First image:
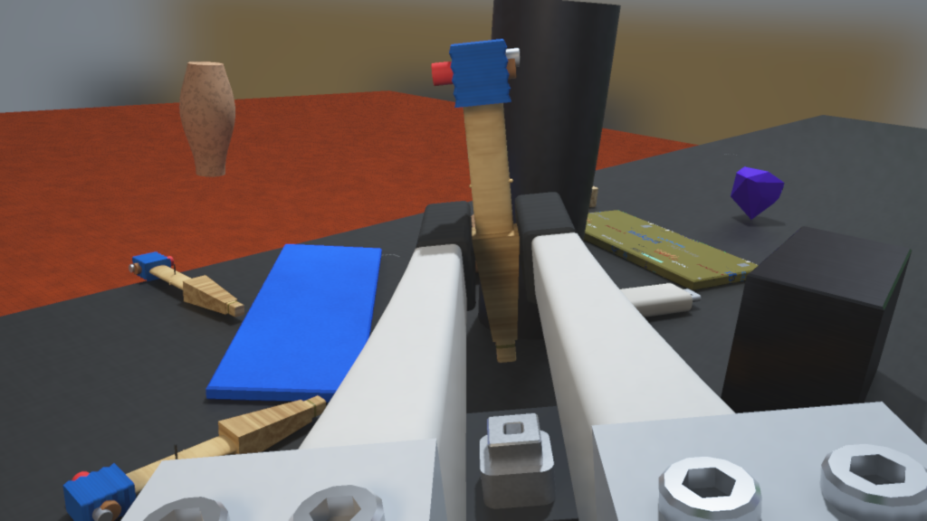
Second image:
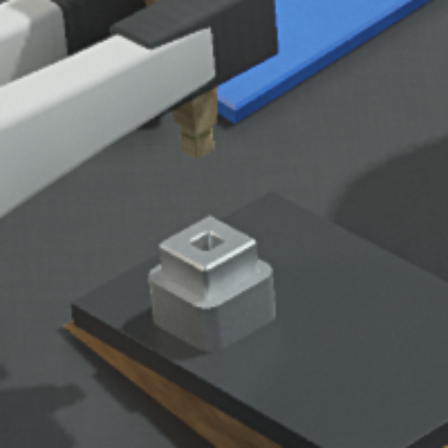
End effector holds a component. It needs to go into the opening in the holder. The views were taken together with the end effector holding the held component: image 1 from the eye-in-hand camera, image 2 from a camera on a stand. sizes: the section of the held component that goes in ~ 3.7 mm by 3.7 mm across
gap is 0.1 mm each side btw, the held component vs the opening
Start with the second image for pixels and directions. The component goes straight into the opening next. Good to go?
Yes. It's lined up and straight, so push it straight in.
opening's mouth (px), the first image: [513, 428]
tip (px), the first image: [506, 357]
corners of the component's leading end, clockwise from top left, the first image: [497, 354], [515, 352], [516, 361], [497, 363]
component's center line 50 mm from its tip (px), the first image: [482, 97]
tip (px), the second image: [198, 150]
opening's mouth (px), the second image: [207, 241]
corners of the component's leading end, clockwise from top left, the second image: [180, 151], [199, 140], [216, 149], [197, 159]
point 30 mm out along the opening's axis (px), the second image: [190, 66]
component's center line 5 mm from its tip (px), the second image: [195, 121]
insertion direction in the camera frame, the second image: [0.11, 0.85, 0.52]
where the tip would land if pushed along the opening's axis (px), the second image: [207, 241]
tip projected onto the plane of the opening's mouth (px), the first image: [513, 428]
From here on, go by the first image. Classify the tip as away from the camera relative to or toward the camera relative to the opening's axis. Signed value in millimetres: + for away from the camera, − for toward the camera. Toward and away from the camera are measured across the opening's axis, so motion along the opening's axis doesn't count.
0.0
